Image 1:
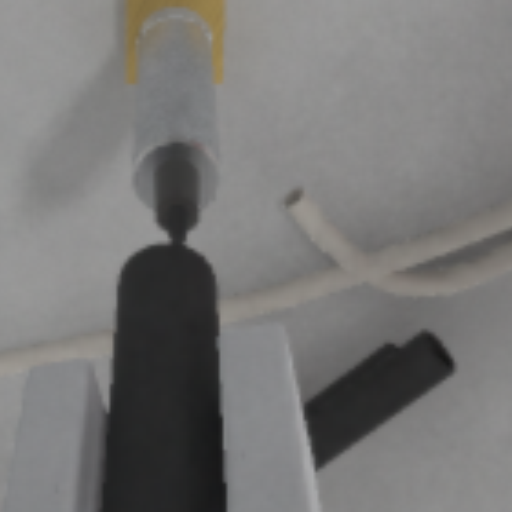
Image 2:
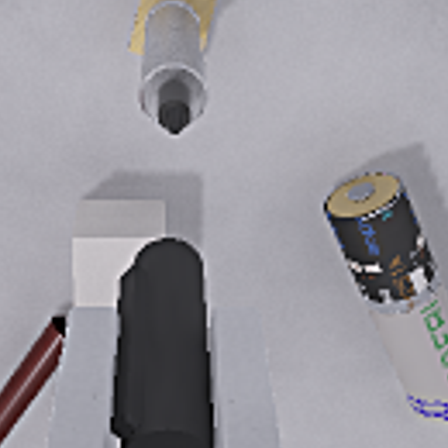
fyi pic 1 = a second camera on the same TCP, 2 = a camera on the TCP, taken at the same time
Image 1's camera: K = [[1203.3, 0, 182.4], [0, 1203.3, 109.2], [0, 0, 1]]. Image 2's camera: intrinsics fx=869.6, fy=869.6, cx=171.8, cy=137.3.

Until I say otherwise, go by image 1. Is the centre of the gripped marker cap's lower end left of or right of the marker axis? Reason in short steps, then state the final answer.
Leading end at (167, 283), marker at (177, 241)
Gap along the axis ≈ 26.3 mm
Pushed straight on, it lands at (167, 164)
Its miss has a component of 9.8 px left
Scale that way ≈ 7.79 px/mm
Offset = 9.8 / 7.79 = 1.3 mm
Answer: Left
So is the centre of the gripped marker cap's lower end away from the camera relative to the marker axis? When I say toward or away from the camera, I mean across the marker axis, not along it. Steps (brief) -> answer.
Image 1: leading end at (167, 283), marker at (177, 241)
Image 2: leading end at (168, 267), marker at (174, 129)
Let g be the gap along the axis, d the offset away from image 1's camera, and s the offset to the right in image 1
s ≈ -1.3 mm
In image 1 it looks 4.4 mm out along the axis: 0.54 g + 0.84 d + 0.01 s = 4.4
In image 2 it looks 20.4 mm out along the axis: 0.37 g - 0.9 d - 0.22 s = 20.4
Solving: g = 26.2 mm, d = -11.6 mm
Answer: No
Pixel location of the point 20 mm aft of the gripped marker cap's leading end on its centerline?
(166, 404)
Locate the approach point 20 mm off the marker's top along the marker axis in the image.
(179, 335)
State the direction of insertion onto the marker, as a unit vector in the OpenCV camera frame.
[-0.01, -0.44, 0.90]
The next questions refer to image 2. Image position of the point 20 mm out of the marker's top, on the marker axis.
(175, 179)
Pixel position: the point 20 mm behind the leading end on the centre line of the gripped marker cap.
(167, 352)
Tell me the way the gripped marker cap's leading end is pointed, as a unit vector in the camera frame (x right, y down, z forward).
[0.00, -0.40, 0.92]
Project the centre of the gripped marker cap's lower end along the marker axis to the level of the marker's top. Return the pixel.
(167, 190)
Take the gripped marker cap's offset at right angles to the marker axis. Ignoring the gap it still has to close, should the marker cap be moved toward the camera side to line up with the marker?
Yes
